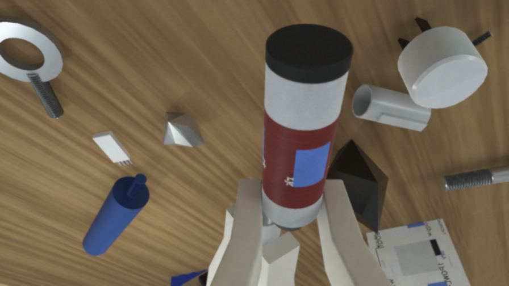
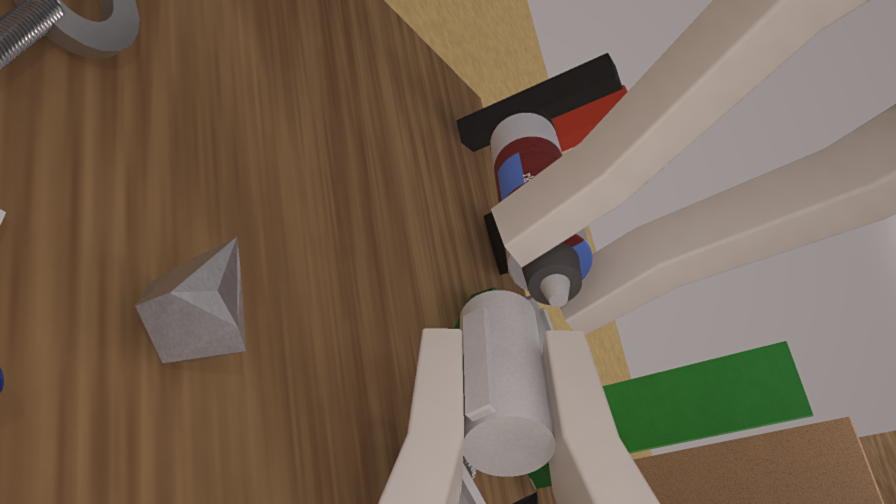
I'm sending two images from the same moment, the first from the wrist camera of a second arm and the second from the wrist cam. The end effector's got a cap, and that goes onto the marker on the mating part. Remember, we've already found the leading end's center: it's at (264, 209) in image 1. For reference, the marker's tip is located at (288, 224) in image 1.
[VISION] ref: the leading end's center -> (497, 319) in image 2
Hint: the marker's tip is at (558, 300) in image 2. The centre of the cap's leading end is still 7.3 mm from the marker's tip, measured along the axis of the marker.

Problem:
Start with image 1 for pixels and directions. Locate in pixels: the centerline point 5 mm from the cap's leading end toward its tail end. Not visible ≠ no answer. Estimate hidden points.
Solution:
(263, 215)
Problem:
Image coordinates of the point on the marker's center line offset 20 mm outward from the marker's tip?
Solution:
(285, 248)
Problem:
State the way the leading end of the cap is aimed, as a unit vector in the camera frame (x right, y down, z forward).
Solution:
[0.06, -0.72, -0.69]
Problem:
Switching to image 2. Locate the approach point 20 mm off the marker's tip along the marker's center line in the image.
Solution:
(571, 358)
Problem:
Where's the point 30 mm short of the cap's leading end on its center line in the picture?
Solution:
(505, 411)
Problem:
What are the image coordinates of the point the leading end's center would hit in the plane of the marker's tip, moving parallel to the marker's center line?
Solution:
(495, 299)
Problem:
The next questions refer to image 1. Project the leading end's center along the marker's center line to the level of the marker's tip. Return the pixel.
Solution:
(264, 199)
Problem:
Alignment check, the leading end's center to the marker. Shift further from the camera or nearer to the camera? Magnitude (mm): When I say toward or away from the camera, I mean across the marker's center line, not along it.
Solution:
Nearer, 12 mm
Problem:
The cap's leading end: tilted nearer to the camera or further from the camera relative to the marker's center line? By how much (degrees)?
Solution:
Further, 1°
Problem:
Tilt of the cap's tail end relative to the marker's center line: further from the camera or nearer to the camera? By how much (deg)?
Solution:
Nearer, 1°
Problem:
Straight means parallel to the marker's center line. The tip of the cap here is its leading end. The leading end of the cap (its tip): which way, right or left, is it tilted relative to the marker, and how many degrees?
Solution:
Right, 4°
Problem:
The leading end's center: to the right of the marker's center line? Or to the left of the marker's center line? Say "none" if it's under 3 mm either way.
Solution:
Left
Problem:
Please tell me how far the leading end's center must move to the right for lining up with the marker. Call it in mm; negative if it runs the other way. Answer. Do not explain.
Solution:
11
